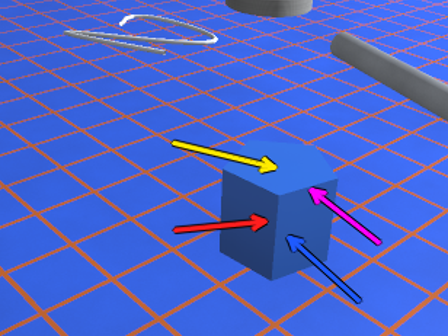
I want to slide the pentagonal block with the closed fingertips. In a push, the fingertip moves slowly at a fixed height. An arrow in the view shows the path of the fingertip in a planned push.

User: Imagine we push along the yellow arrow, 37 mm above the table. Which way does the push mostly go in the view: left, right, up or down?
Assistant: right

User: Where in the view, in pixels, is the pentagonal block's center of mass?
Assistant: (277, 206)

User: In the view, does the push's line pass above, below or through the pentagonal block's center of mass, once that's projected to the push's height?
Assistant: Above it

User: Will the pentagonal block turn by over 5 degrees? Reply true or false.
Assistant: true
